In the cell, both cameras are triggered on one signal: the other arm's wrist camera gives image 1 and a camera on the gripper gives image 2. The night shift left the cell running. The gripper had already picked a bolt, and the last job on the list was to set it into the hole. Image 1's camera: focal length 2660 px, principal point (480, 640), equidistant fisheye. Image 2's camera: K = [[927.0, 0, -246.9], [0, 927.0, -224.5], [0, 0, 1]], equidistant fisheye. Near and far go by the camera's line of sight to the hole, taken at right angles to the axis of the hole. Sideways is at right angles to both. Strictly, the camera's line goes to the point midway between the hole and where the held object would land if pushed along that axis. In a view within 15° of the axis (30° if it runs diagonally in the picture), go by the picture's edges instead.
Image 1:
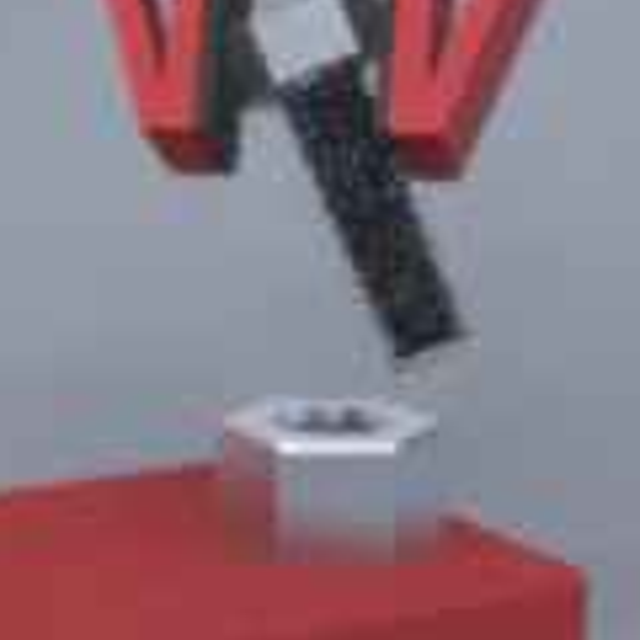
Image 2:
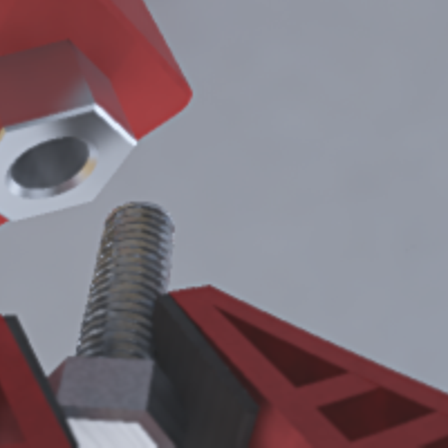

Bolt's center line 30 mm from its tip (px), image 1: (292, 21)
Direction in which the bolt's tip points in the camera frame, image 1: [0.39, 0.92, 0.07]
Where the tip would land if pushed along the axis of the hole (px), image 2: (121, 180)
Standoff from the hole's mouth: 6.7 mm
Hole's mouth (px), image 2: (52, 169)
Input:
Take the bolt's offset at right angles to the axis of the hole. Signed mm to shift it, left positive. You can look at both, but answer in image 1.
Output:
8.4 mm
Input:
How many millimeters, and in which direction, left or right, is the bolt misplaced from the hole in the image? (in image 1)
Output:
8.4 mm, right
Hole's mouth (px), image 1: (331, 420)
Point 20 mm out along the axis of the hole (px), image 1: (338, 183)
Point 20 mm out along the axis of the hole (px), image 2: (103, 325)
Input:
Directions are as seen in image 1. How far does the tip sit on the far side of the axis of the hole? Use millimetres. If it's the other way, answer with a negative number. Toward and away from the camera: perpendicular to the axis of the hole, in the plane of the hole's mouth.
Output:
-4.9
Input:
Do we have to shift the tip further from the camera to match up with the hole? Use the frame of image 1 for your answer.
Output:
Yes
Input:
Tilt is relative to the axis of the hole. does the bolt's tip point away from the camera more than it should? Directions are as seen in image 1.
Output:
no
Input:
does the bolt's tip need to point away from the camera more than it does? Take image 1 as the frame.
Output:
yes
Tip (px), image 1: (435, 357)
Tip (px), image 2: (139, 227)
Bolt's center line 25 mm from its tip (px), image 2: (106, 406)
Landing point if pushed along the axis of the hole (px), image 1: (432, 438)
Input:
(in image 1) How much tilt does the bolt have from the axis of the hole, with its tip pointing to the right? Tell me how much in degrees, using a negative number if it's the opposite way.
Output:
+25
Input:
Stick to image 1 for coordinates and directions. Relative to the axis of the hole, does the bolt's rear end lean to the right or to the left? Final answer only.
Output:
Left
